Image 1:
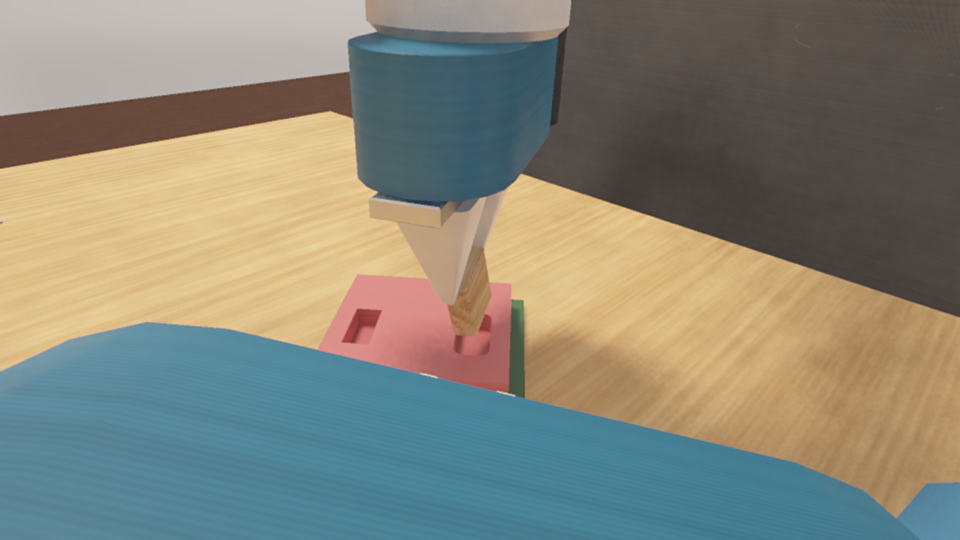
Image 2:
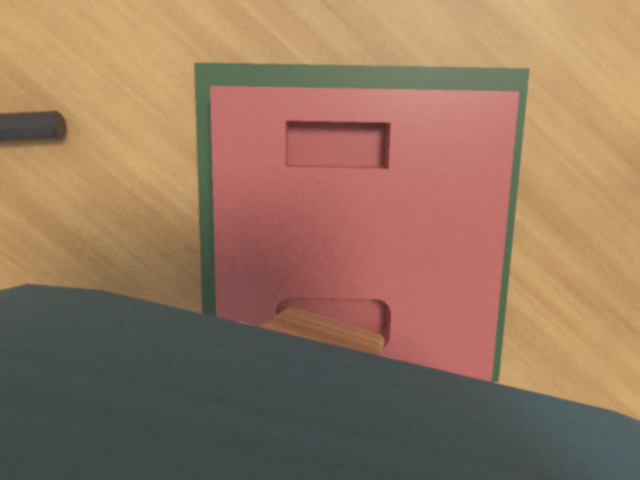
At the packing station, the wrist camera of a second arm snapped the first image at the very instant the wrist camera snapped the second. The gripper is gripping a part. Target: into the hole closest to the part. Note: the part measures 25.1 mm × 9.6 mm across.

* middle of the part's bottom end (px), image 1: (473, 313)
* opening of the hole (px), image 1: (473, 332)
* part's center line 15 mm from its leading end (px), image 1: (467, 285)
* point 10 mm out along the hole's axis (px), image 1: (473, 312)
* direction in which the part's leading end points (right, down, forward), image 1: [0.15, 0.76, 0.63]
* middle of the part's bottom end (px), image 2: (330, 339)
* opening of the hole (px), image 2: (333, 324)
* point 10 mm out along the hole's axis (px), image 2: (333, 339)
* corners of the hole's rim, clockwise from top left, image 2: (275, 297), (391, 299), (389, 351), (275, 349)
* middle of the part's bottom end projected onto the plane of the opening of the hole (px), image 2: (329, 323)
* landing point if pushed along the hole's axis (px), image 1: (472, 334)
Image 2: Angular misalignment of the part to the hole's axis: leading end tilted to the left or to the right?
right
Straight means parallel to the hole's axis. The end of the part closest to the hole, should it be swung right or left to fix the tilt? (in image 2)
It should be swung left.
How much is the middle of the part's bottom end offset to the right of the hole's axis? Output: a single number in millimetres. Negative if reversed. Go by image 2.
-0.9
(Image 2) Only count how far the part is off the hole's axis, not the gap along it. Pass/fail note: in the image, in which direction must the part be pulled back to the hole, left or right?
Right
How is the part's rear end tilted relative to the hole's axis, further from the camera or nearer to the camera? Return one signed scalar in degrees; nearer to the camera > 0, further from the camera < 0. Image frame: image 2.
10
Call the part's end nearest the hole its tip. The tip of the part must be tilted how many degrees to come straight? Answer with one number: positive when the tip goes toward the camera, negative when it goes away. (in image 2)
+10°
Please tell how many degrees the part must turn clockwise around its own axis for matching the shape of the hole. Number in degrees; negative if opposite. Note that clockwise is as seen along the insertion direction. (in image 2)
-13
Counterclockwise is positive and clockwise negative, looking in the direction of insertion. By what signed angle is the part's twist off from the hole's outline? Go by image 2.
-13°
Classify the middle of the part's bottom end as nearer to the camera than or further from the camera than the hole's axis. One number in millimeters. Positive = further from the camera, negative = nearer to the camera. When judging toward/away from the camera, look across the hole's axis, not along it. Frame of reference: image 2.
-0.3
